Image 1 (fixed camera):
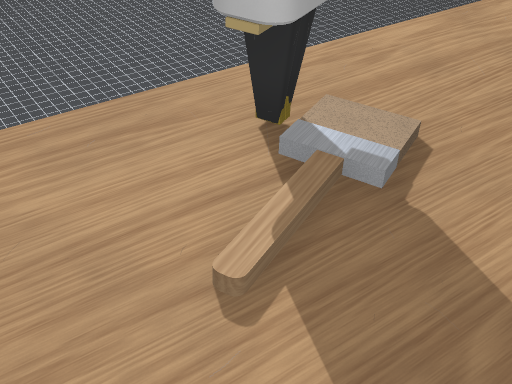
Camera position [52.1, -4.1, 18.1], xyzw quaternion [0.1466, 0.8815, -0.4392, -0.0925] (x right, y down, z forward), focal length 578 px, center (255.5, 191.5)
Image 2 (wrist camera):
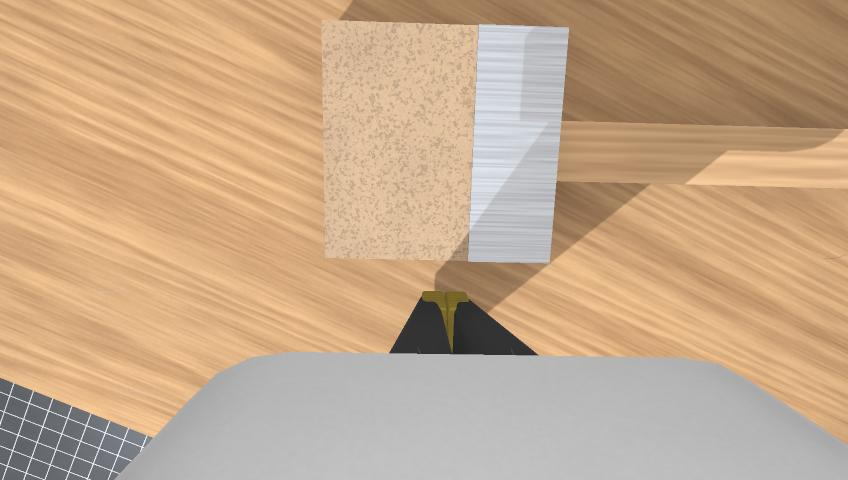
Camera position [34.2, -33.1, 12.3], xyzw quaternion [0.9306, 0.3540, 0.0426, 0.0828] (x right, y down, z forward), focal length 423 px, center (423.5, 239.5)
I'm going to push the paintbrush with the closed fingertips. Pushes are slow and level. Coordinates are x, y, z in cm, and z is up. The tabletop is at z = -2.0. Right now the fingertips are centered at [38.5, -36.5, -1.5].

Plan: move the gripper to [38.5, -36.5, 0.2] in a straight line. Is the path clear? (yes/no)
yes
